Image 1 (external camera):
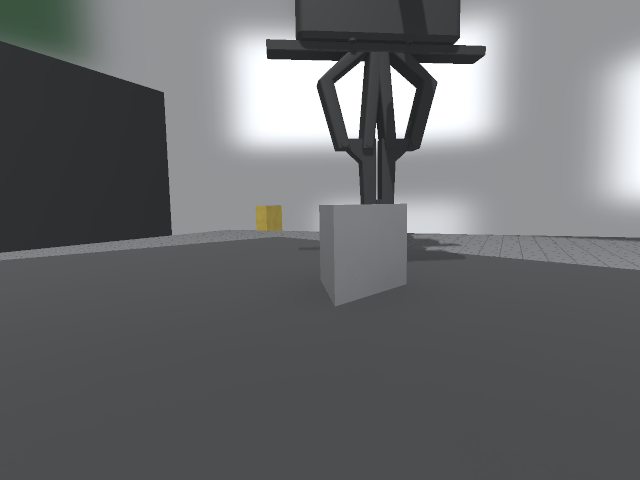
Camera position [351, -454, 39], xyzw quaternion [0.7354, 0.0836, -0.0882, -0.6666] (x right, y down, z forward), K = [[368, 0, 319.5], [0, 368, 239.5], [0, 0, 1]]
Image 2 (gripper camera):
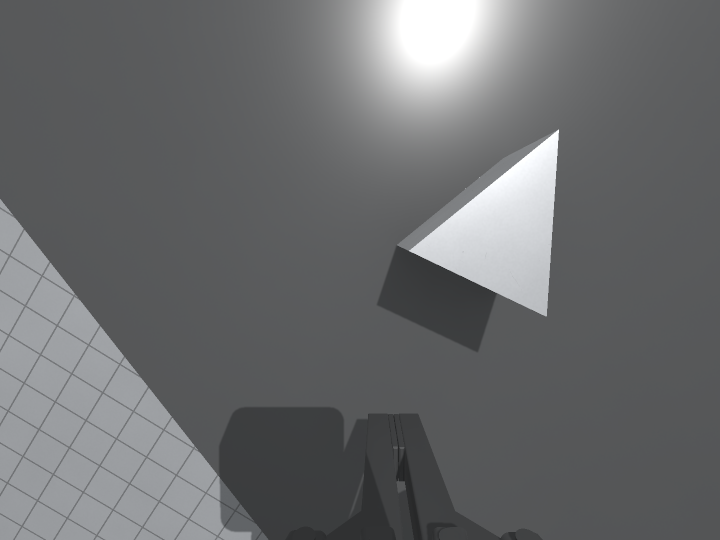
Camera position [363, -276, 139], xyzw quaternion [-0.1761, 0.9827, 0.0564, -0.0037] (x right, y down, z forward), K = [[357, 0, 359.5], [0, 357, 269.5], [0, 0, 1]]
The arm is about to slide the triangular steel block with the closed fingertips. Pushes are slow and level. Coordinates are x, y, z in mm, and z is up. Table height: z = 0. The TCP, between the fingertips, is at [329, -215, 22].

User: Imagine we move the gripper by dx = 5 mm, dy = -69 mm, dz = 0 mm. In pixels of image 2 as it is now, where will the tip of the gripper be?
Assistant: [454, 238]

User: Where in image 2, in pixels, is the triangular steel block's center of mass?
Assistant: [481, 233]

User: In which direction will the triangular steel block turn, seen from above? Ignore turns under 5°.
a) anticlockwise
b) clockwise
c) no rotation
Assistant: b
